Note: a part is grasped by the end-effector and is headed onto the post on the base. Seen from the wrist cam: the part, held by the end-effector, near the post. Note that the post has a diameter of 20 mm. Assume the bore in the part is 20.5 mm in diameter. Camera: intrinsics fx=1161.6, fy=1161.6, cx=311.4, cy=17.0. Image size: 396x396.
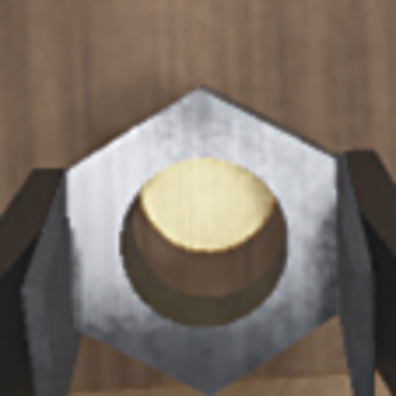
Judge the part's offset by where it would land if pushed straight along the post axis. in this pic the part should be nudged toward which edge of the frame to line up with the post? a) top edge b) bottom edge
a

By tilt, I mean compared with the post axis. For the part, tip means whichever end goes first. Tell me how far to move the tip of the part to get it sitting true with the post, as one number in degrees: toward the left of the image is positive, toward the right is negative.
2°

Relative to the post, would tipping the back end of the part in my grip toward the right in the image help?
Yes

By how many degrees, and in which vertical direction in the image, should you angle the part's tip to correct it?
2° down

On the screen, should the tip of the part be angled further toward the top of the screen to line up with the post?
No

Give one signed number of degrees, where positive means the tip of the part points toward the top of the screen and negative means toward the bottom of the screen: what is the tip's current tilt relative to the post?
2
